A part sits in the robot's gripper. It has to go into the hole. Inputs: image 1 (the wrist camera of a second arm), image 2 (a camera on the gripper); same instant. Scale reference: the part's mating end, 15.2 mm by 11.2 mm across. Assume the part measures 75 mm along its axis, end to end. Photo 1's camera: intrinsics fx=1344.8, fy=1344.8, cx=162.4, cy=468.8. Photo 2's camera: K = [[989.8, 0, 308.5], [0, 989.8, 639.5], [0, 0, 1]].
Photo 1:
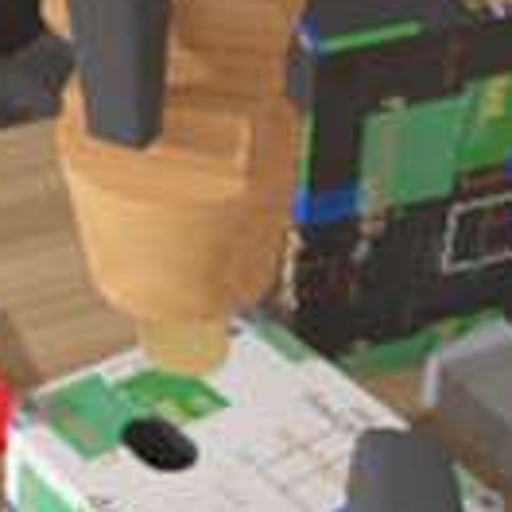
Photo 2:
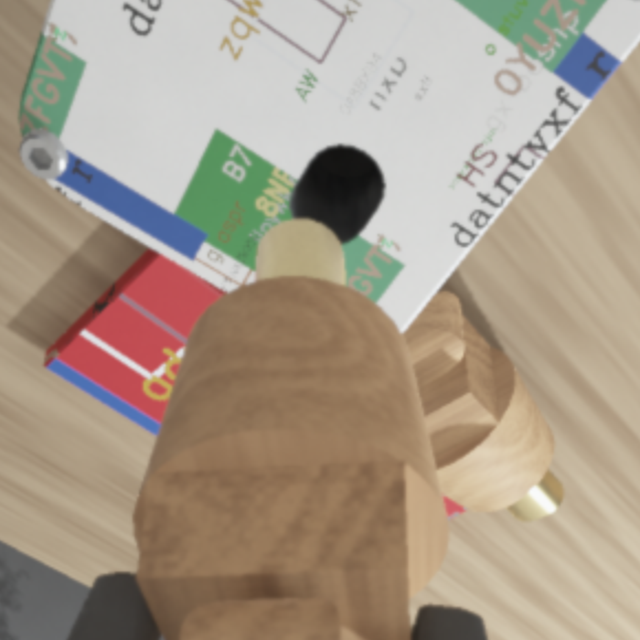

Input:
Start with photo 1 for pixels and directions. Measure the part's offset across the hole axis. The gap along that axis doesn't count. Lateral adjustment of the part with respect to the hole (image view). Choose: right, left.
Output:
Left
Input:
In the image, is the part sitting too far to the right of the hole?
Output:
Yes
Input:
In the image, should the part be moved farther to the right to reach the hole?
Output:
No
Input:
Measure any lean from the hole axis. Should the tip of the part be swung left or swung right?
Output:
It should be swung left.
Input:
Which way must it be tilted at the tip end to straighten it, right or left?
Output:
left
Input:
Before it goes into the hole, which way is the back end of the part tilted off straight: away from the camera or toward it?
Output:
The back end is tilted 6° toward the camera.
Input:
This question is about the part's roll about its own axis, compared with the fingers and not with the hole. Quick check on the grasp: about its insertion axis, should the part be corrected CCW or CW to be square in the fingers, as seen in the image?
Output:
CW
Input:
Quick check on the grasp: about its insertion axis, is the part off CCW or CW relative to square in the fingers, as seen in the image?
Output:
CCW
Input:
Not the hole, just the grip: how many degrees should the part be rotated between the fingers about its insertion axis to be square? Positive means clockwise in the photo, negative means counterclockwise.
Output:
10°
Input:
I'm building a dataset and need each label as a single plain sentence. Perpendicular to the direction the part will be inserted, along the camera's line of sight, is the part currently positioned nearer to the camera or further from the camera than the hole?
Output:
It is positioned further from the camera.
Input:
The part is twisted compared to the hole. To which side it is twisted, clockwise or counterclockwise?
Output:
Counterclockwise
